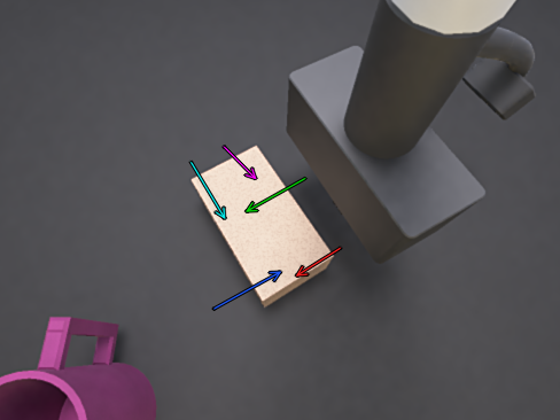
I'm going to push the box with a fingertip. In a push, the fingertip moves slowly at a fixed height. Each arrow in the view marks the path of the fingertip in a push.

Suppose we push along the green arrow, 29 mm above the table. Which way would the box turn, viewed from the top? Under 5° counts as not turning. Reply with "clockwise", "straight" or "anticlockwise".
anticlockwise

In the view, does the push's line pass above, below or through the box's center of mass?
Above it

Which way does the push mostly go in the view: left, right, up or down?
left

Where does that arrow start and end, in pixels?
From (305, 178) to (247, 211)
